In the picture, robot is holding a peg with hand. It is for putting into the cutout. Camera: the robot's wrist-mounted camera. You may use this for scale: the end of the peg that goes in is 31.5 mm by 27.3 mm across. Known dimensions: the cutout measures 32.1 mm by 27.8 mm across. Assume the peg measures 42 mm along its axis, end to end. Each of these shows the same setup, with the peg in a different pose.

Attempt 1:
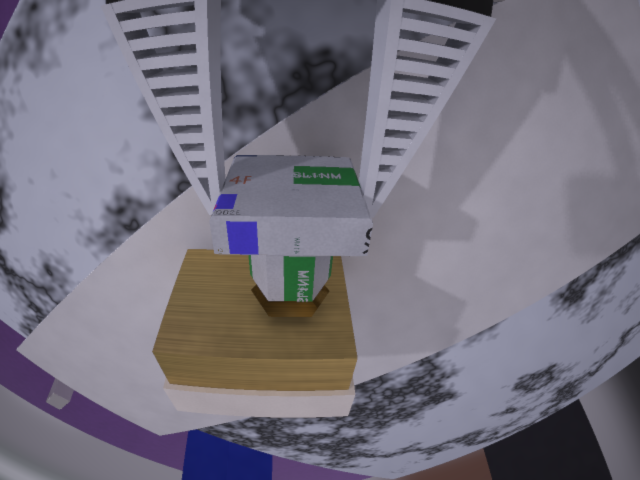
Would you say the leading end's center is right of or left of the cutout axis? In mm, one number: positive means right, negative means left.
0.0

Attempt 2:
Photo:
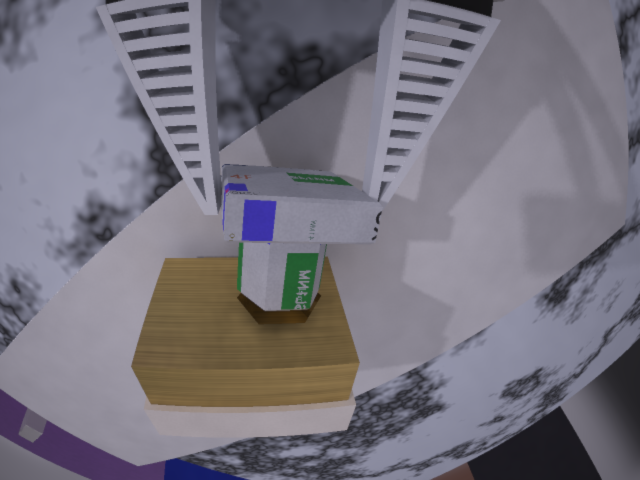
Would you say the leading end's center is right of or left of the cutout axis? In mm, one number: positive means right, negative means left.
-0.2

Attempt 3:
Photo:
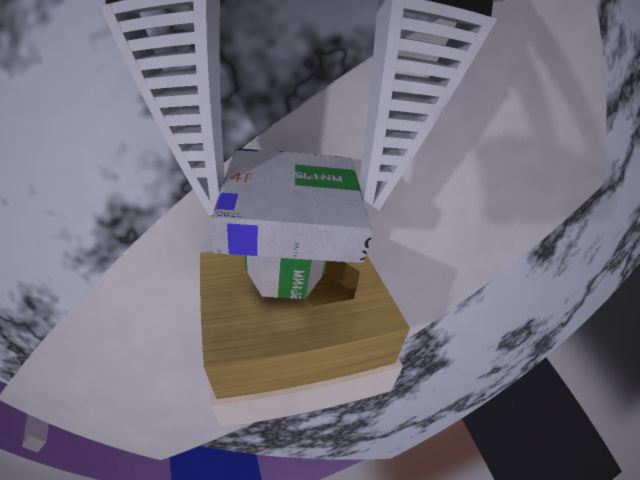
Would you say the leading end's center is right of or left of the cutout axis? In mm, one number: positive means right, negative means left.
-15.7

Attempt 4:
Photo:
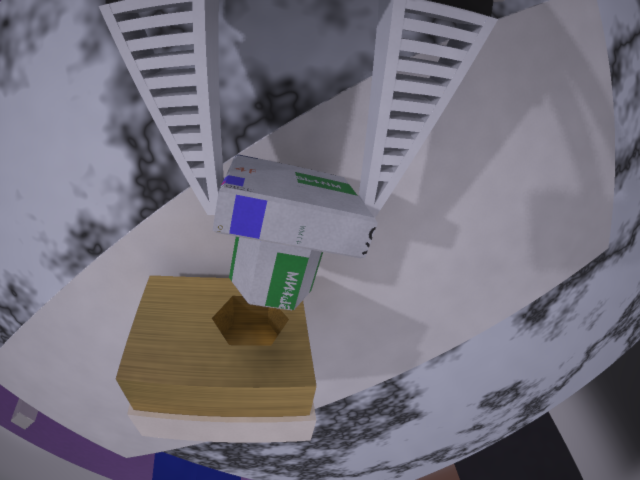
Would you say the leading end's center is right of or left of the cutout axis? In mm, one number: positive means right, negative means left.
7.6

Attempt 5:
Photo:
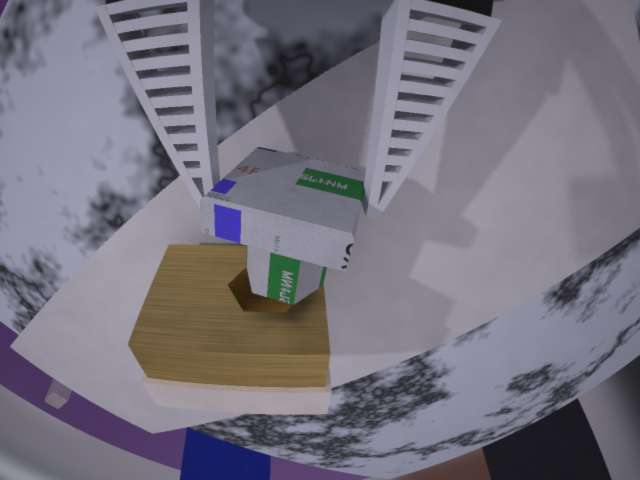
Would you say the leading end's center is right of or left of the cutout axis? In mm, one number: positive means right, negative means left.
6.8

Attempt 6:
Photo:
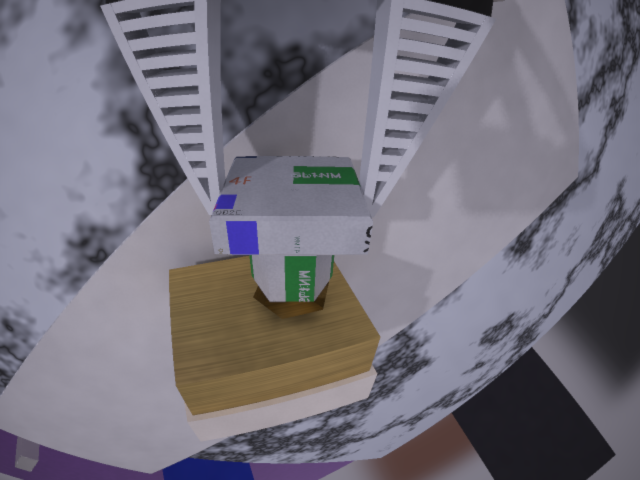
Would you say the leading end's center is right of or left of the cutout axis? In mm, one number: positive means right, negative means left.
-0.1

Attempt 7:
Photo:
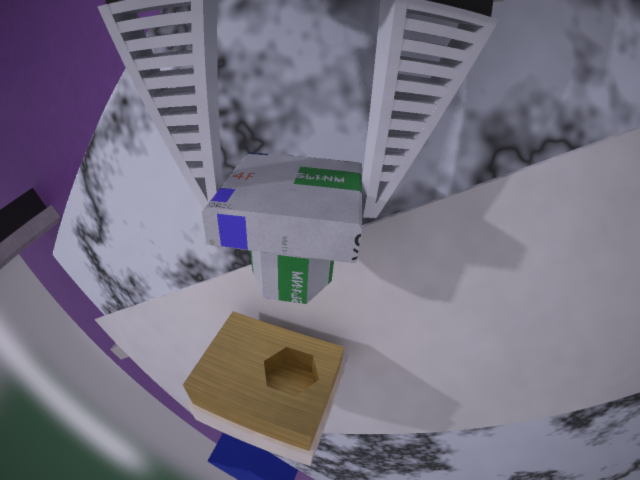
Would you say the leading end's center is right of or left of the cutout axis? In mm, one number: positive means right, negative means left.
0.0
